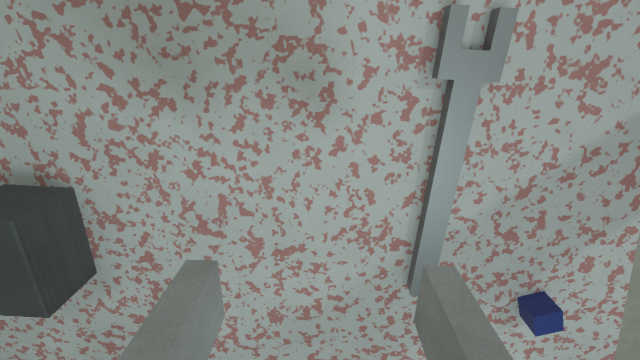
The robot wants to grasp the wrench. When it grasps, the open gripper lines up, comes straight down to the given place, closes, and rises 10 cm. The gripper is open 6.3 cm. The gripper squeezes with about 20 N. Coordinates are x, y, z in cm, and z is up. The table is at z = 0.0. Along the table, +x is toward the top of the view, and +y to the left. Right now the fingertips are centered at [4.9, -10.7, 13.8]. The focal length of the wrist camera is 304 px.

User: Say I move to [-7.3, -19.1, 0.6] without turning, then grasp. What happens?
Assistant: It swings in the fingers, since they grip too far from its center of mass.
